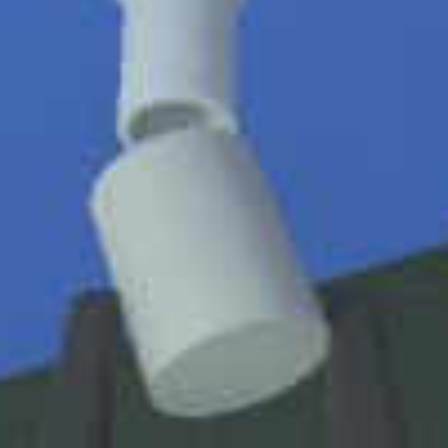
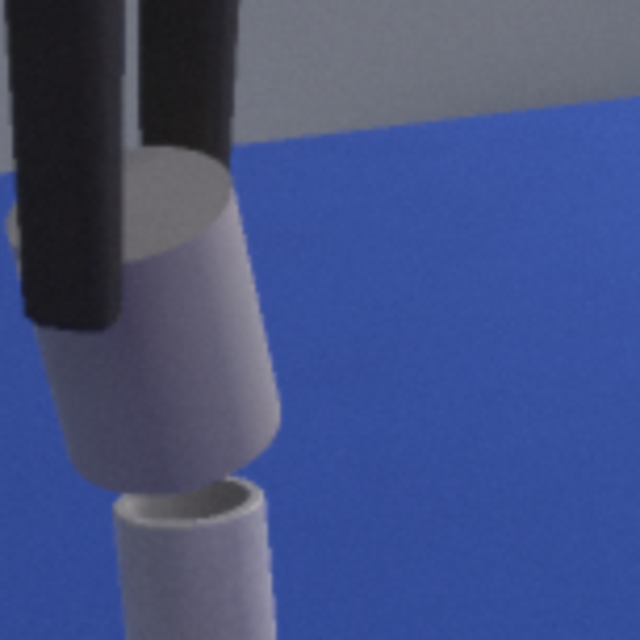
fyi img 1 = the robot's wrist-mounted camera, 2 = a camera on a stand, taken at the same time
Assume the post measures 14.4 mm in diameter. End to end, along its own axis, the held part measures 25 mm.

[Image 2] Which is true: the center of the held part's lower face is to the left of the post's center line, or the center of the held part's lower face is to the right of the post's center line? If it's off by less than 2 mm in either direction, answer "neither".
neither

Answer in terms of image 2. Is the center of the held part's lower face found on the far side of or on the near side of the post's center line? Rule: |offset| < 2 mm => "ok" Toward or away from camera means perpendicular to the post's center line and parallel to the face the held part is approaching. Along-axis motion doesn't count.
ok

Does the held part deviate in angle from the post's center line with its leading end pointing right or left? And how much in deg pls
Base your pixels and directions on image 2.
Right, 7°

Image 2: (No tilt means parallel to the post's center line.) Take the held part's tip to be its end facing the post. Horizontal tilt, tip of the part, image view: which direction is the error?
Right

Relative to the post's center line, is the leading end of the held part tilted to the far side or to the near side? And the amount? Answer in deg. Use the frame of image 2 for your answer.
Far side, 17°

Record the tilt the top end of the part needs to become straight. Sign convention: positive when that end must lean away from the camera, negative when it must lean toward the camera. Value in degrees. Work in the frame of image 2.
17°

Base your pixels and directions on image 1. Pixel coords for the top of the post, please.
(177, 132)

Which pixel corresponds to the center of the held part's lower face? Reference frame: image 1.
(173, 181)

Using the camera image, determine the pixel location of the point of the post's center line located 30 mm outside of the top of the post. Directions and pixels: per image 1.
(170, 359)

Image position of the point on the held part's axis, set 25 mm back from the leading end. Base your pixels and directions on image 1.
(241, 366)

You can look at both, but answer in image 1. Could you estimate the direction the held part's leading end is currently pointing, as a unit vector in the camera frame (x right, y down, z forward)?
[-0.31, -0.77, 0.56]

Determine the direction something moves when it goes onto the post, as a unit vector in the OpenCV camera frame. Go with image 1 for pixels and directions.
[0.00, -0.80, 0.59]

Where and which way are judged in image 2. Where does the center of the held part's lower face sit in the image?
(175, 431)

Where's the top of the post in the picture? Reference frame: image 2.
(188, 499)

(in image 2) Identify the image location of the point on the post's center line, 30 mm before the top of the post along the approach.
(158, 192)

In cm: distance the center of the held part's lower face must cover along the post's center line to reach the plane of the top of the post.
0.7 cm

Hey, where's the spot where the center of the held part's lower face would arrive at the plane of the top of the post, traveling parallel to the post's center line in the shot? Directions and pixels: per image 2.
(181, 498)

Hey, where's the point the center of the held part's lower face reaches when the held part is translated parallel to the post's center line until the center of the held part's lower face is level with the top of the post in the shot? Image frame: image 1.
(175, 135)
